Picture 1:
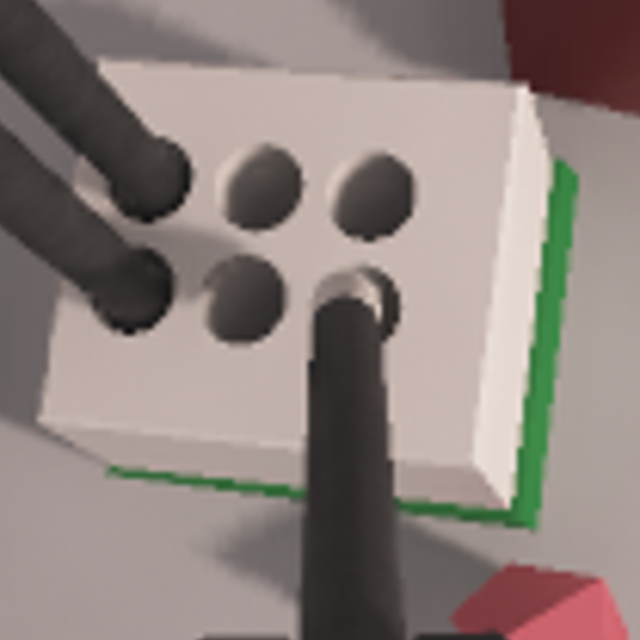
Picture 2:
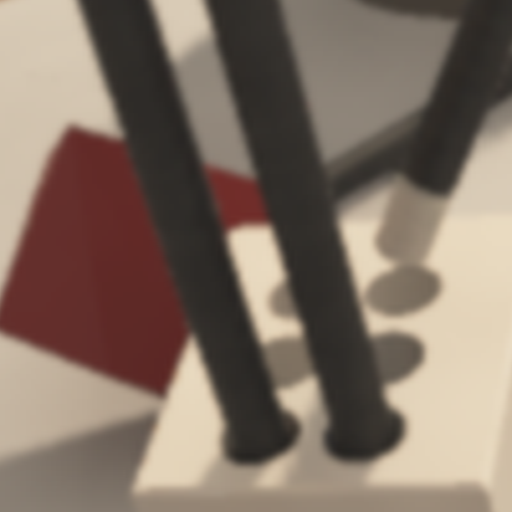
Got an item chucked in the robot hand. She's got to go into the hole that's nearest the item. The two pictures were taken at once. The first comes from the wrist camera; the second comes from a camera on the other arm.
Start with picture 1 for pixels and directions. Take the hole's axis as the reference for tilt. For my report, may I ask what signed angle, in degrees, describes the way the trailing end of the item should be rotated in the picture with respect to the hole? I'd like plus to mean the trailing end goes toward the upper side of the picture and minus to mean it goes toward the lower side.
+30°

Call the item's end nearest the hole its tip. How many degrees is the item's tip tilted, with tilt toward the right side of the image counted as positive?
-10°

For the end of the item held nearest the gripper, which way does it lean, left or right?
right

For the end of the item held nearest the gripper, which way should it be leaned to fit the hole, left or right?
left
